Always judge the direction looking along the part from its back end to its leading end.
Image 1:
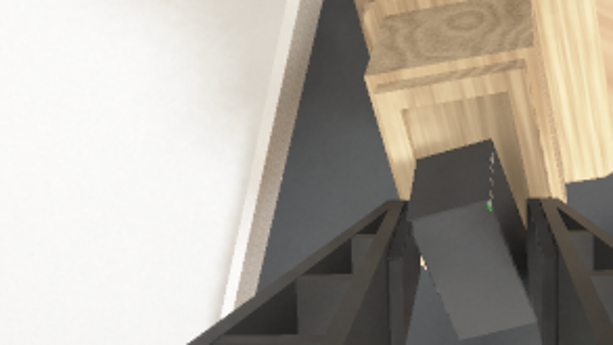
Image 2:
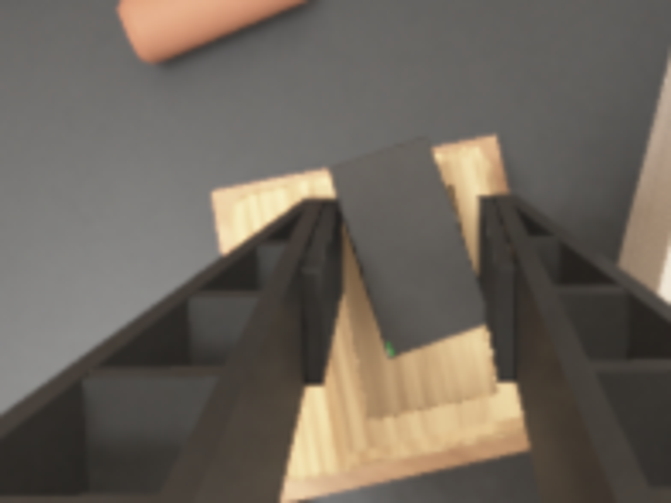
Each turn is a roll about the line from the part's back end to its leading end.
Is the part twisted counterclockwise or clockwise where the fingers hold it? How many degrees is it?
counterclockwise, 18°
